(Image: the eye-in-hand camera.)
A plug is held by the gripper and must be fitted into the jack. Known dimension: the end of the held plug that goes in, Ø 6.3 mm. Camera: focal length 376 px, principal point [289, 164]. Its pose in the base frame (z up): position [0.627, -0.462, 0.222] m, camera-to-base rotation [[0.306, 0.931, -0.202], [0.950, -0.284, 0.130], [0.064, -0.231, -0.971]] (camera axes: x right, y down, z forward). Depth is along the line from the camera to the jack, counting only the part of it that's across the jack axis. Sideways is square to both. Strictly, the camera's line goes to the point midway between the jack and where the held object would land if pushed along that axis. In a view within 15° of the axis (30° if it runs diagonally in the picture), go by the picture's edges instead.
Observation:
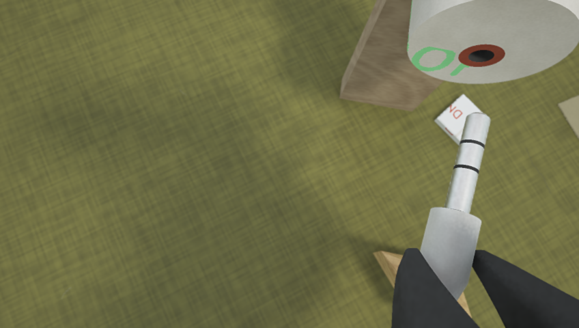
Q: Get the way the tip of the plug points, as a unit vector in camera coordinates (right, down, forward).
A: [0.33, -0.91, 0.24]
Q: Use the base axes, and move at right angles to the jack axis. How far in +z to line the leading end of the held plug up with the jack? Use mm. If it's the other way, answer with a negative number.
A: -2.7
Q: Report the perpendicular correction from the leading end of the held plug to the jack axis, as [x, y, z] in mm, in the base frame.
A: [0.6, 1.2, -2.7]
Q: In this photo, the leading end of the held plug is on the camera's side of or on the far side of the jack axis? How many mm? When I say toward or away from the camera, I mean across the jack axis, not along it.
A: 3.0 mm to the camera's side
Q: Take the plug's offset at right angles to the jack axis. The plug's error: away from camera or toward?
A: Toward the camera.
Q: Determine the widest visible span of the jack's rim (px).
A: 26
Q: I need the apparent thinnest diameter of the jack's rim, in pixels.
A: 12
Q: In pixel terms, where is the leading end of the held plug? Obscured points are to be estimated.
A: [478, 115]
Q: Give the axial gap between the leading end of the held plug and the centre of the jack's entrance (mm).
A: 21.0
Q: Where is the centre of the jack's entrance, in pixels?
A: [481, 56]
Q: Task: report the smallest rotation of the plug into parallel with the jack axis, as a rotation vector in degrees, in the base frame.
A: [0, 0, 10]
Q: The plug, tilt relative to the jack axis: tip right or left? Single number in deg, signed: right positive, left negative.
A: 9
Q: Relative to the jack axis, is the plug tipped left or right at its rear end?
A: left
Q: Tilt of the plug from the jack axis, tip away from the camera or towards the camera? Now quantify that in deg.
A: 5 degrees away
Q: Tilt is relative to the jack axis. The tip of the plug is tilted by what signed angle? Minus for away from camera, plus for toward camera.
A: -5°
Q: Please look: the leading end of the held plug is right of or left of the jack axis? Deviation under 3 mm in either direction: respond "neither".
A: neither
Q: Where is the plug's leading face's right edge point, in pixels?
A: [487, 116]
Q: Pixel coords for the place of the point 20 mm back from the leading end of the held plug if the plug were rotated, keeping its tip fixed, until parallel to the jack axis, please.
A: [475, 184]
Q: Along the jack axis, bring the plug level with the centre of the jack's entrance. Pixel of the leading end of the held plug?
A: [481, 50]
